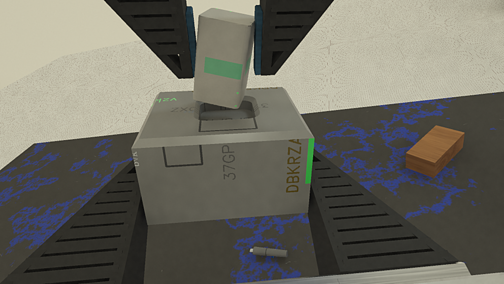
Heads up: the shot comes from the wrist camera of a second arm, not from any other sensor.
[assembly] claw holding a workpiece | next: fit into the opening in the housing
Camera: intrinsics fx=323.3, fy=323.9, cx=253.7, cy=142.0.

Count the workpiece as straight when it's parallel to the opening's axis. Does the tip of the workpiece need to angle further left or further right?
Further right
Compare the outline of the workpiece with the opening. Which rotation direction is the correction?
Counterclockwise
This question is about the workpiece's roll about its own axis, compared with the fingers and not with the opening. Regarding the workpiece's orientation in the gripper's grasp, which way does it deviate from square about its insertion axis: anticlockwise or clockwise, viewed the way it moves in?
Clockwise
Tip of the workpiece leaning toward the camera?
No
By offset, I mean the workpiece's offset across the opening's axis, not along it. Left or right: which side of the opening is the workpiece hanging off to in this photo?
left
